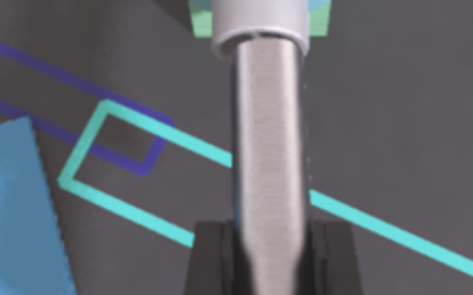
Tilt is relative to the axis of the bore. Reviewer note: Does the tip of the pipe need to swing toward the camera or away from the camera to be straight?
The tip needs to swing 5.5° toward the camera.
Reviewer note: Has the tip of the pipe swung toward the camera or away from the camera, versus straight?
The tip has swung 5.5° away from the camera.
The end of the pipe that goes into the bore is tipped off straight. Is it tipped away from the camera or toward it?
away
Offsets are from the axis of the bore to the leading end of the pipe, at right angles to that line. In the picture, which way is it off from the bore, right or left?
right
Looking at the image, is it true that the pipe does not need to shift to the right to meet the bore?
Yes
